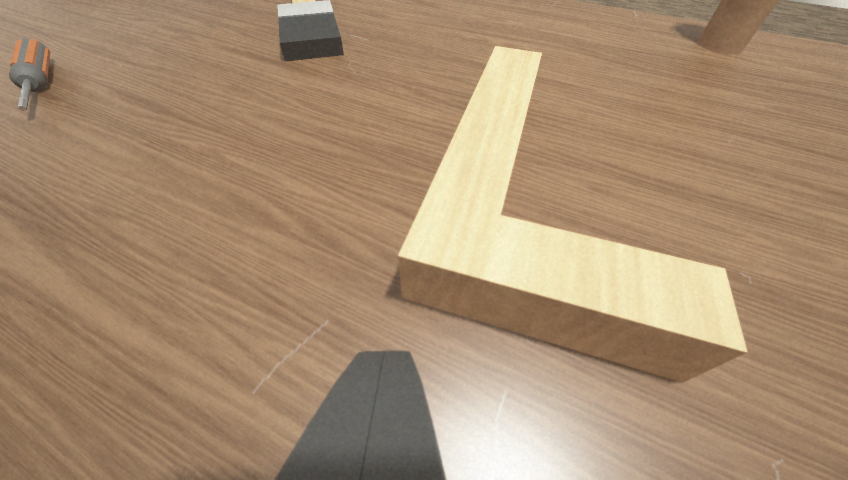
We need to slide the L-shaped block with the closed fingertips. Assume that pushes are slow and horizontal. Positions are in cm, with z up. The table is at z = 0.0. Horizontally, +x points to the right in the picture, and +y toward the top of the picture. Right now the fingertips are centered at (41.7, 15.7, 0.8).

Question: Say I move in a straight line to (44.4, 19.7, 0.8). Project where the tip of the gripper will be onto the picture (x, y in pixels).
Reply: (466, 247)

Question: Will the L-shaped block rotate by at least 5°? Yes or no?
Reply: No

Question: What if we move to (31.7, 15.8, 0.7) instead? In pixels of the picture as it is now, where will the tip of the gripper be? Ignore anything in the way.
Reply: (50, 352)
